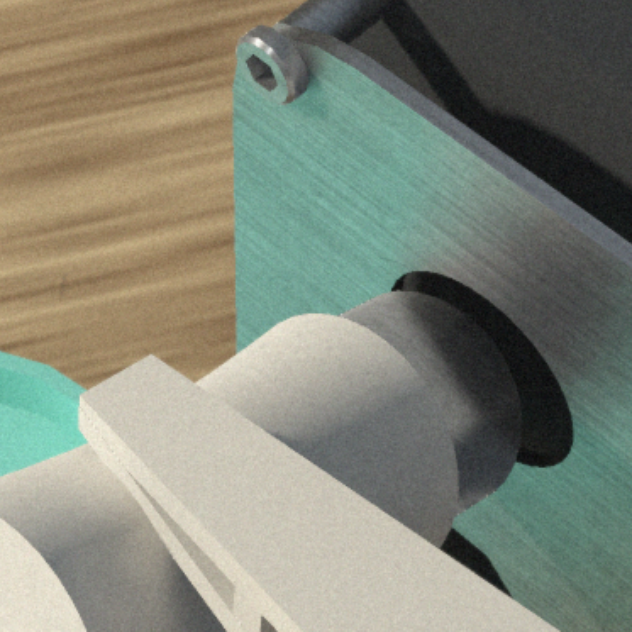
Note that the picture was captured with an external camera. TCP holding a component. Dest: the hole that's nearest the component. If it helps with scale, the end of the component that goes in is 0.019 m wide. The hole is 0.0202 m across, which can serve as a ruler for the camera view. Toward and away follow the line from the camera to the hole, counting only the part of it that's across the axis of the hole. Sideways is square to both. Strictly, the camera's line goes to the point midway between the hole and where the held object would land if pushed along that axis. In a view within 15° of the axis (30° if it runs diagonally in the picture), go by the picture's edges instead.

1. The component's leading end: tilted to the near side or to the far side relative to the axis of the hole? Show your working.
If it were straight, the component would be seen about 64° from end-on
It's seen about 44° from end-on
Its rear end leans 64 - 44 = 20° to the near side, so its leading end points to the far side
So: far side

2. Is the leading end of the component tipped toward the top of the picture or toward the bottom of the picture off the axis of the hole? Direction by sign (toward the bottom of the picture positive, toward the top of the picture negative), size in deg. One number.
8

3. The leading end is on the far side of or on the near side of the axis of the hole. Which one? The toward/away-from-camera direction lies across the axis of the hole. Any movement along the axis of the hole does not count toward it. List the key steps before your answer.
Leading end at (433, 394), hole at (478, 369)
Gap along the axis ≈ 3.4 mm
Pushed straight in, it lands at (460, 370)
Its miss has a component of 13.7 px to the far side
Scale that way ≈ 5.43 px/mm
Offset = 13.7 / 5.43 = 2.5 mm
So: far side

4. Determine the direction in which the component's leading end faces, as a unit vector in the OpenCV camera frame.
[0.70, -0.28, 0.66]

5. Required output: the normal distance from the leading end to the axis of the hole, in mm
2.7 mm
